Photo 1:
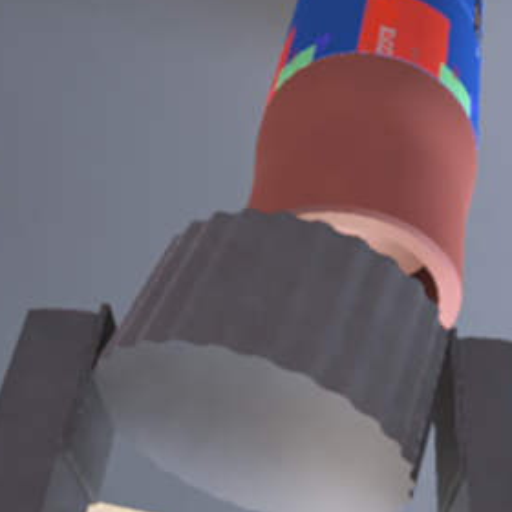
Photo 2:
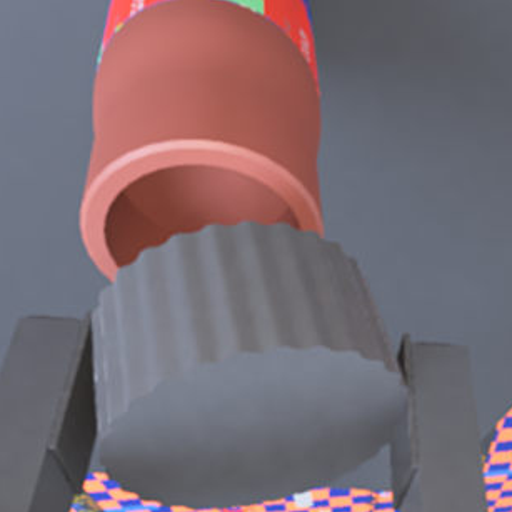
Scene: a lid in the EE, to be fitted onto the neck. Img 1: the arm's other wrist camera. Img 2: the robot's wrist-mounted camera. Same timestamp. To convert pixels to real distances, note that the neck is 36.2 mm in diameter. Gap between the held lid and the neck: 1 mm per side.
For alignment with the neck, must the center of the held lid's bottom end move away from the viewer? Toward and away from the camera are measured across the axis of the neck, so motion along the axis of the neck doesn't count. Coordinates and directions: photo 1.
yes

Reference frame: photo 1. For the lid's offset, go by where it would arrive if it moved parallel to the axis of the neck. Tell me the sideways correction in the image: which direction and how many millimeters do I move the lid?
Right, 5.0 mm

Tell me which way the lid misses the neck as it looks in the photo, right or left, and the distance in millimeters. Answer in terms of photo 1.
Left, 5.0 millimeters

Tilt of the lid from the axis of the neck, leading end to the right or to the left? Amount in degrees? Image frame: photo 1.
right, 10 degrees

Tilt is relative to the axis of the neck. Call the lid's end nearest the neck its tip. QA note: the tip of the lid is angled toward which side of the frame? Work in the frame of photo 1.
Right
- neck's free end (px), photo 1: [344, 296]
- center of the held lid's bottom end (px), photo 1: [304, 325]
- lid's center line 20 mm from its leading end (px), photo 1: [253, 445]
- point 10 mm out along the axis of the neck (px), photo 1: [336, 348]
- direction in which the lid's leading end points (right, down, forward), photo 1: [0.26, -0.80, 0.55]
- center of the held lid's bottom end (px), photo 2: [237, 326]
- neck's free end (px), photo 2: [206, 244]
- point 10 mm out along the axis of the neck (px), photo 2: [204, 294]
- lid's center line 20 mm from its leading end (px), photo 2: [262, 439]
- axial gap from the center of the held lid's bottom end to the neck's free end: 11.2 mm
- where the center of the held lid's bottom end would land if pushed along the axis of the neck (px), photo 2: [237, 272]
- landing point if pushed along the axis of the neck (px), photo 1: [316, 266]
